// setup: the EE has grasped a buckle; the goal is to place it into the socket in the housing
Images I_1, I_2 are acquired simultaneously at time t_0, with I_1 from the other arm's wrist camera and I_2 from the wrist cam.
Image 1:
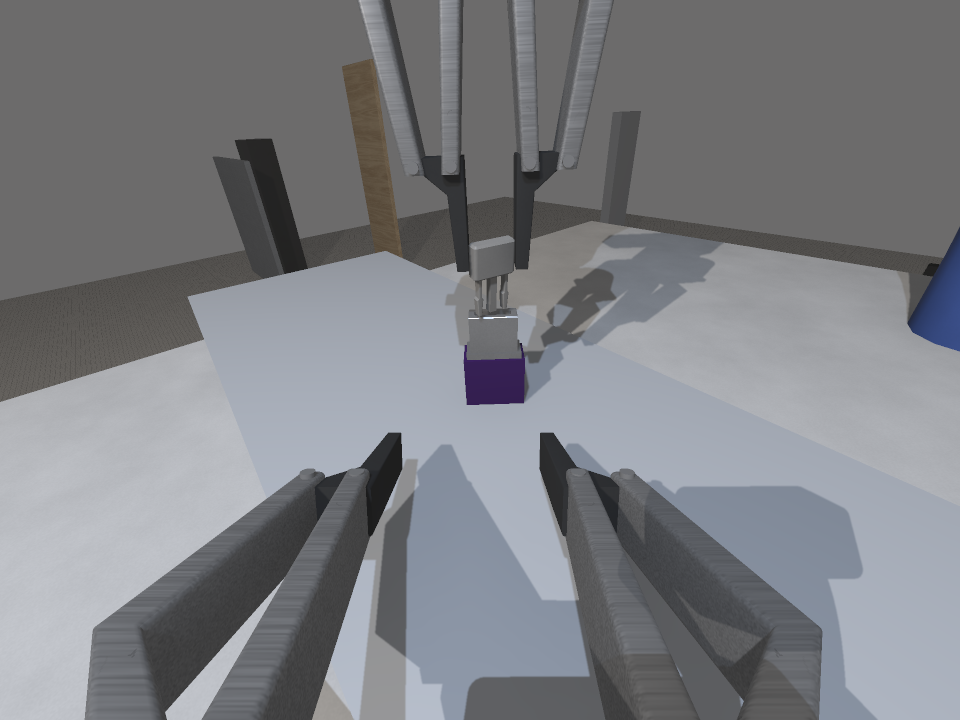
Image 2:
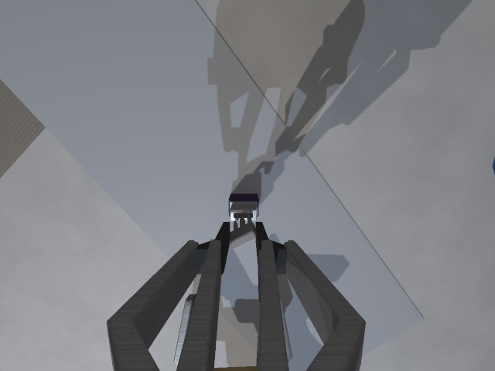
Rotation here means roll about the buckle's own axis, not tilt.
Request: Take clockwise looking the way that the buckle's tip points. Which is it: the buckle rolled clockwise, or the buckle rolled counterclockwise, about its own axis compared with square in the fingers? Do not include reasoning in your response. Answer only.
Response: Counterclockwise
